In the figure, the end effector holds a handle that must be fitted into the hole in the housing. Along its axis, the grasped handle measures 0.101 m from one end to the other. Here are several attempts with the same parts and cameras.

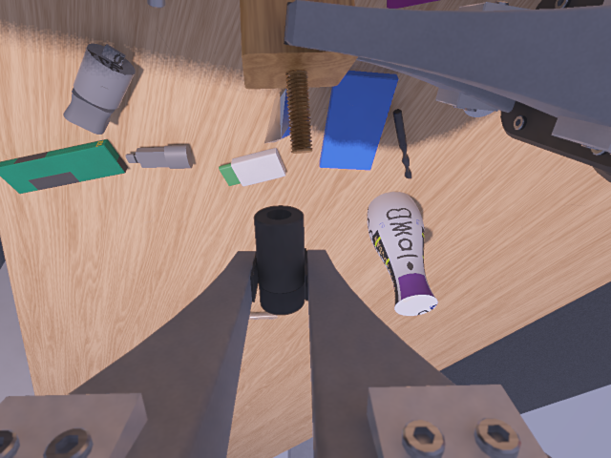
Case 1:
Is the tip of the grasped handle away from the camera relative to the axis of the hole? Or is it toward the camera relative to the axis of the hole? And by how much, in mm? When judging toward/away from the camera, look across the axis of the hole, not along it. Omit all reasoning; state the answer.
away, 3 mm
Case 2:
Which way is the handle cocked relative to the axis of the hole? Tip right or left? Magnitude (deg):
right, 2.6°
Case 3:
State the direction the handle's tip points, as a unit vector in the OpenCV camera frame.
[0.07, 0.99, 0.09]

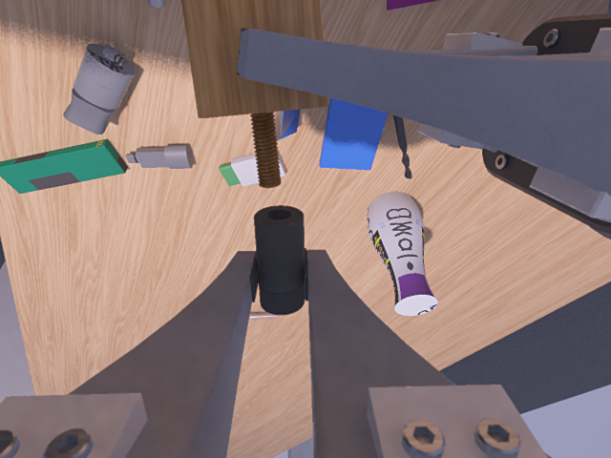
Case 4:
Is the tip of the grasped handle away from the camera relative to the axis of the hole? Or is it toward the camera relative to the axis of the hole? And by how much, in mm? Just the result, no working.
toward, 1 mm
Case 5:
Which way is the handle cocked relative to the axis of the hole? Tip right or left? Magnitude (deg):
right, 3.4°
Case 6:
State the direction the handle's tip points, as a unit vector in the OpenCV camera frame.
[0.06, 0.89, 0.45]

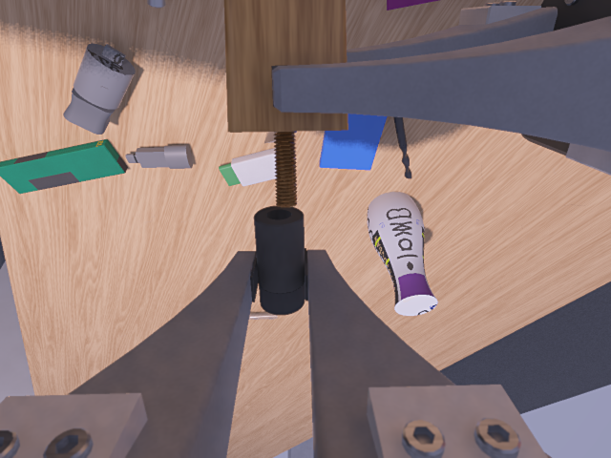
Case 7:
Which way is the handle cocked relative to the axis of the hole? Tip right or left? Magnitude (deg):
left, 0.4°
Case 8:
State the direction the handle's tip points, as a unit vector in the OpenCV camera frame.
[0.01, 0.95, 0.32]

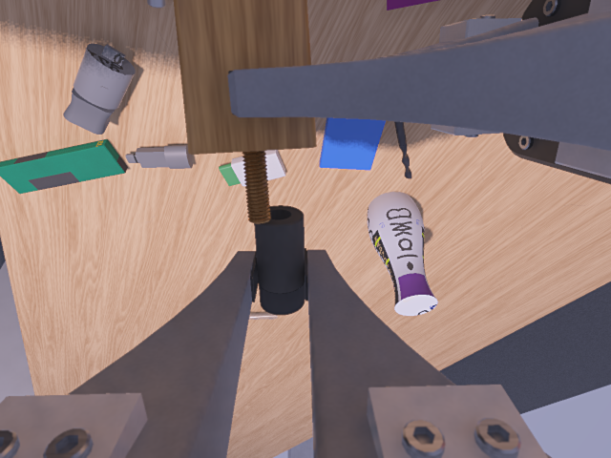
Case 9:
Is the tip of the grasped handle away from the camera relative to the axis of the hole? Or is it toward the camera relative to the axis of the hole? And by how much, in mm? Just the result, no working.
toward, 4 mm
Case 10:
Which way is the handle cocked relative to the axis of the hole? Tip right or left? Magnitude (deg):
right, 0.9°
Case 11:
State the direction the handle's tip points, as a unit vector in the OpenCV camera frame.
[0.03, 0.93, 0.38]

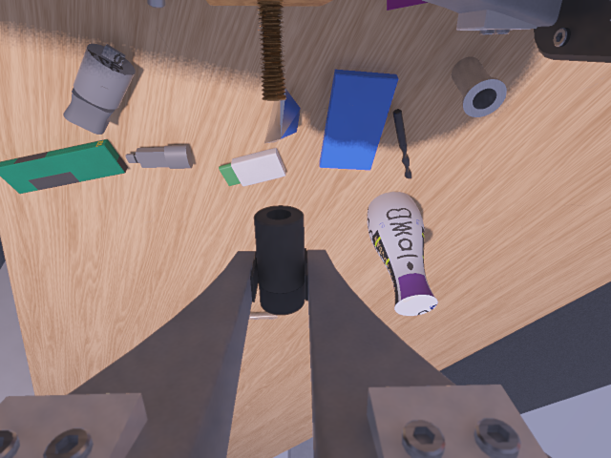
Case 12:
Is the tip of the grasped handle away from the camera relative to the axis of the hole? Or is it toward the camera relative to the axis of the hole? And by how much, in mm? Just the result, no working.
0 mm
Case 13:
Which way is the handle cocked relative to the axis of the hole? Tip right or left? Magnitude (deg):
0.0°
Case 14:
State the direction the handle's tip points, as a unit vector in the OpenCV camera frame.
[0.01, 0.90, 0.44]

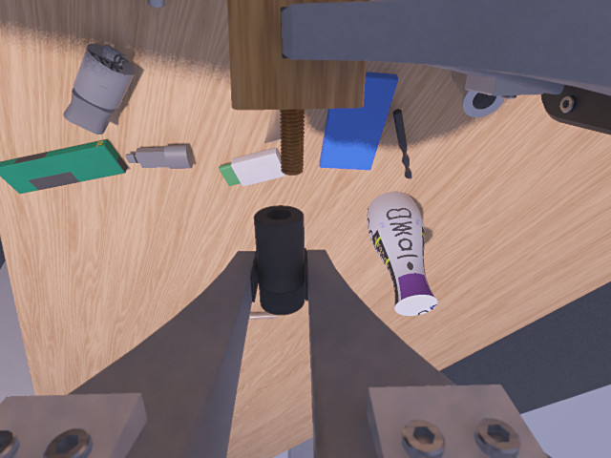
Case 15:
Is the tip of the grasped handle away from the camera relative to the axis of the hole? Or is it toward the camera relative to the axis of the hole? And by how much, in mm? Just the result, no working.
0 mm
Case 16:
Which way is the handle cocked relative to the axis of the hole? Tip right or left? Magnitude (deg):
left, 1.3°
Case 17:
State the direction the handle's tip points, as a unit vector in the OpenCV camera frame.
[-0.02, 0.82, 0.57]

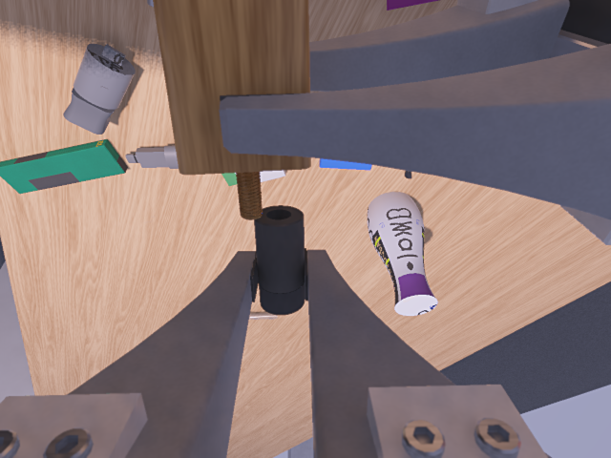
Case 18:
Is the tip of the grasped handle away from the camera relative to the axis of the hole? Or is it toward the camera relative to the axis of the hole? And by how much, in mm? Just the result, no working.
toward, 2 mm
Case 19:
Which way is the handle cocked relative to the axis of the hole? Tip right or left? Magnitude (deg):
left, 0.3°
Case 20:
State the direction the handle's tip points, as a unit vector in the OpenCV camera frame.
[-0.02, 0.78, 0.62]

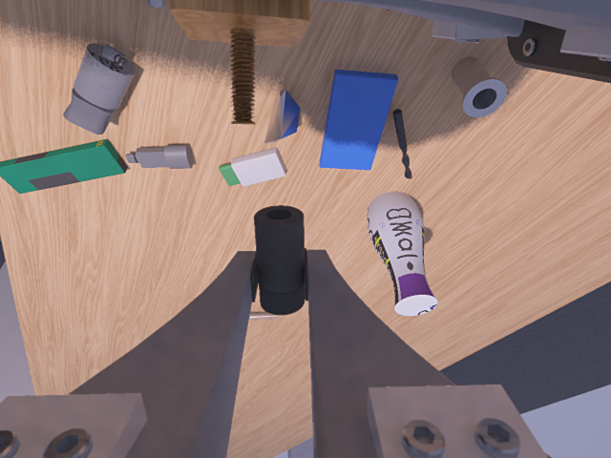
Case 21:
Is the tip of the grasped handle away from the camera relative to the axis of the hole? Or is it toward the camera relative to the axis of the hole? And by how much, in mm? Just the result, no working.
toward, 1 mm
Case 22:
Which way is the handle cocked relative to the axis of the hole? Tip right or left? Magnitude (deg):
left, 4.0°
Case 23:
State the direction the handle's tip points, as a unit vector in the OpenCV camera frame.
[-0.04, 0.96, 0.26]
